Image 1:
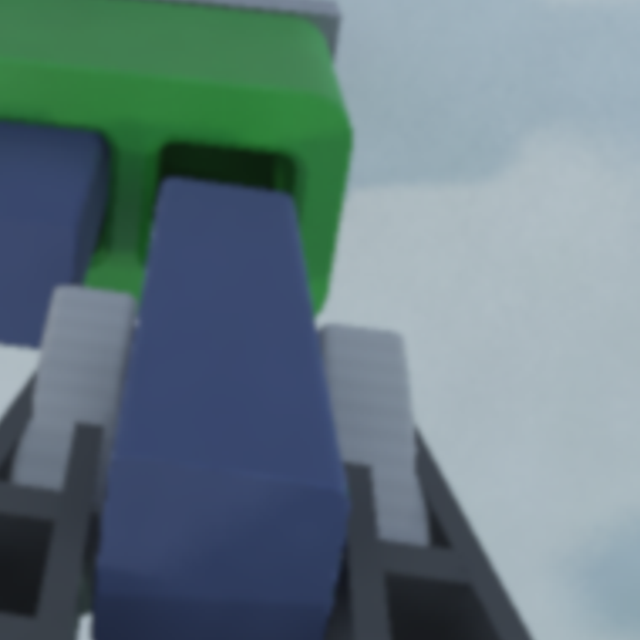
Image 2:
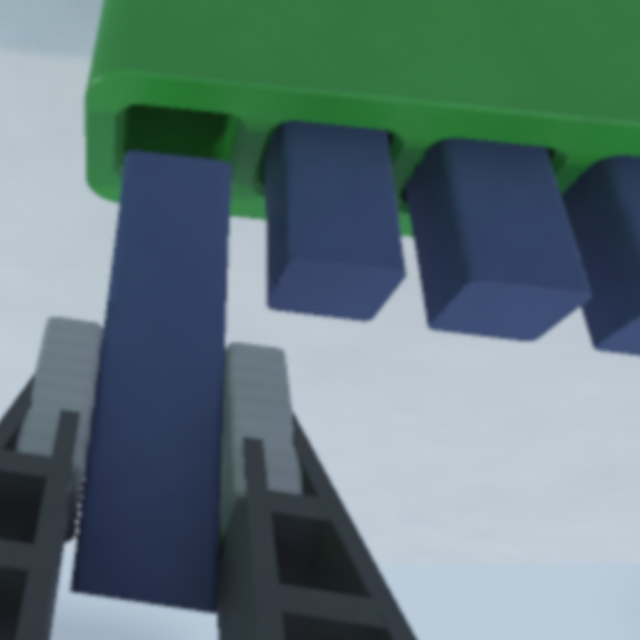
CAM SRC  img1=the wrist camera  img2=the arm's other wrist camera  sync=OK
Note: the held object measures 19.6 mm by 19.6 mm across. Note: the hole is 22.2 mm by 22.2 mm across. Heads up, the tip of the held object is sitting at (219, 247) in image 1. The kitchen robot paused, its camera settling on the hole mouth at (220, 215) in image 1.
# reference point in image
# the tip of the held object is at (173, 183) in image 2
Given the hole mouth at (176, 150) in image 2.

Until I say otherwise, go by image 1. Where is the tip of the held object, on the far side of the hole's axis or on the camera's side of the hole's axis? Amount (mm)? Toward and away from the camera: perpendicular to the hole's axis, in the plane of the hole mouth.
1 mm to the far side
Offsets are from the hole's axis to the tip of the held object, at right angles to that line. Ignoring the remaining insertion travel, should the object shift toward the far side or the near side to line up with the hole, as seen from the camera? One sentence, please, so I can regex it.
It should shift toward the near side.
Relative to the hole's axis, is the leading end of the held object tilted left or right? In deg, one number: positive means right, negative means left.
0
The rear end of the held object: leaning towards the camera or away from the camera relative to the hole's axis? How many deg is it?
5° towards
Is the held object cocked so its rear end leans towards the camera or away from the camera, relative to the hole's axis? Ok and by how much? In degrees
5° towards
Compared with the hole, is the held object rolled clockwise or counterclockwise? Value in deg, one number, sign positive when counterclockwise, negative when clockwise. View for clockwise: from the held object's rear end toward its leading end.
-1
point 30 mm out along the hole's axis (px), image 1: (217, 318)
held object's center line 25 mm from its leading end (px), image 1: (218, 324)
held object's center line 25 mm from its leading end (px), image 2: (163, 305)
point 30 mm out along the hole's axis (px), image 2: (165, 282)
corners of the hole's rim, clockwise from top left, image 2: (123, 107), (241, 119), (223, 188), (119, 176)
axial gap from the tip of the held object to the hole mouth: 9 mm
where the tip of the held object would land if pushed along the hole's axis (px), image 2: (176, 147)
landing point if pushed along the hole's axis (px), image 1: (220, 220)
